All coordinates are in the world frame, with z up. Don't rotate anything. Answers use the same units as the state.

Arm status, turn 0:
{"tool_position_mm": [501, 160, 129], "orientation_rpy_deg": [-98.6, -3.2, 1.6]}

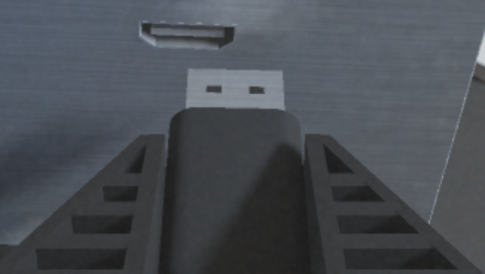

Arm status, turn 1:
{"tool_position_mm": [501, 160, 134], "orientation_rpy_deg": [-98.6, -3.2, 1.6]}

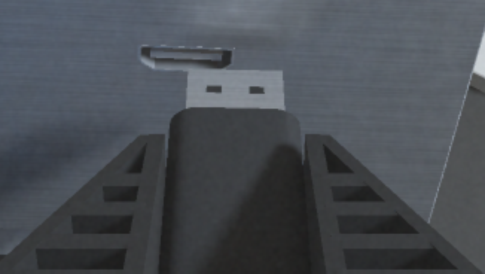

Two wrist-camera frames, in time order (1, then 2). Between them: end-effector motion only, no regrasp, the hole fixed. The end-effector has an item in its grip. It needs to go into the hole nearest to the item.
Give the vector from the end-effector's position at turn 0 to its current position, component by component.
[0, 0, 5]
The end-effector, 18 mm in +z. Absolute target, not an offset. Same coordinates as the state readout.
[501, 160, 152]
